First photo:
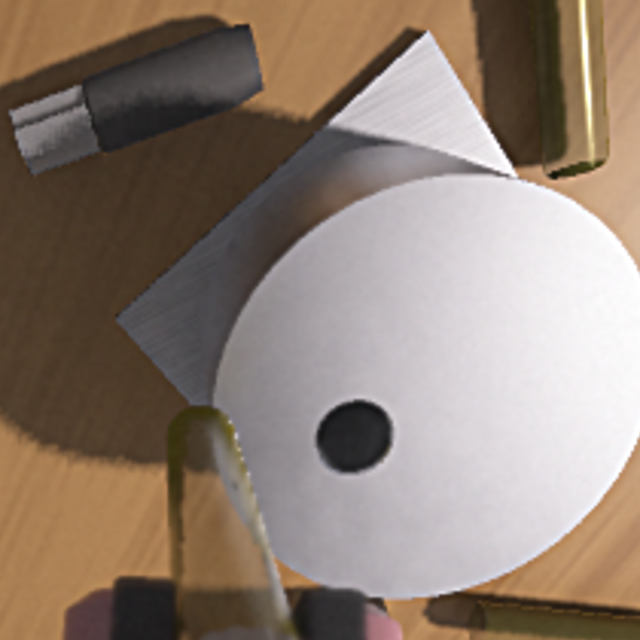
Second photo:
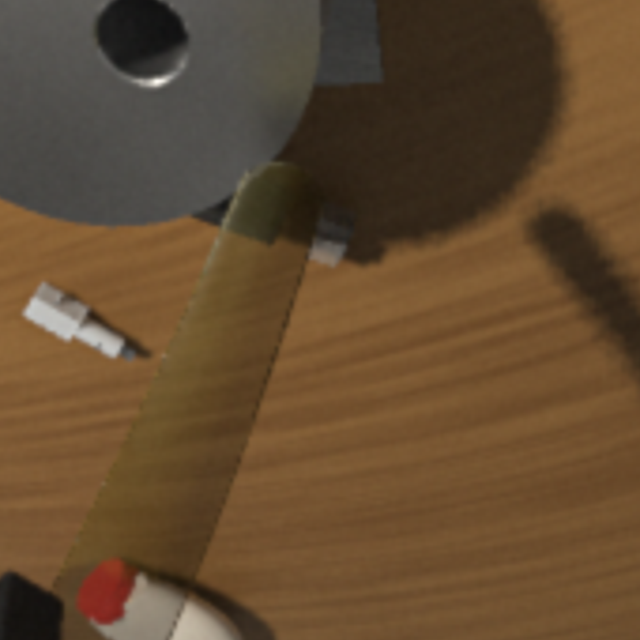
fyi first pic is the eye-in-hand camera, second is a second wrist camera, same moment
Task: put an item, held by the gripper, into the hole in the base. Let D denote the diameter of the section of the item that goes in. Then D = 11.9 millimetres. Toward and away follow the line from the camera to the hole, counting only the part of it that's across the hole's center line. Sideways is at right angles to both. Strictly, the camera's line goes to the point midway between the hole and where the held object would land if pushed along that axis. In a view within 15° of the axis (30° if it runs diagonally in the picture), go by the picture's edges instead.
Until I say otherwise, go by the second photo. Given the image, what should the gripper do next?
Tilt the item's rear end 6° nearer to the camera, pivoting on its leading end. Move the item 26.6 mm to the left and 8.4 mm nearer to the camera. Then push it straight in.
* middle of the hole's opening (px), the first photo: (353, 438)
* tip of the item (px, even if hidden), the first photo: (200, 438)
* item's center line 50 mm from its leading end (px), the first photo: (218, 551)
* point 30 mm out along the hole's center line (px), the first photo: (390, 512)
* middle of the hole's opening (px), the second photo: (140, 39)
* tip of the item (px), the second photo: (282, 193)
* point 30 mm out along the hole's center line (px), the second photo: (58, 158)
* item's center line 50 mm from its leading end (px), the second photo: (155, 514)
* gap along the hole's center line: 7.5 mm
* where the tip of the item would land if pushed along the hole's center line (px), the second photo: (291, 162)
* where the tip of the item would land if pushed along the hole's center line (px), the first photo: (198, 422)
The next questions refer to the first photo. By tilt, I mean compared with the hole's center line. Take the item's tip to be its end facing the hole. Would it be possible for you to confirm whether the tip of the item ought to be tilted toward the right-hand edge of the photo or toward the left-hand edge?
It ought to be tilted toward the right-hand edge.
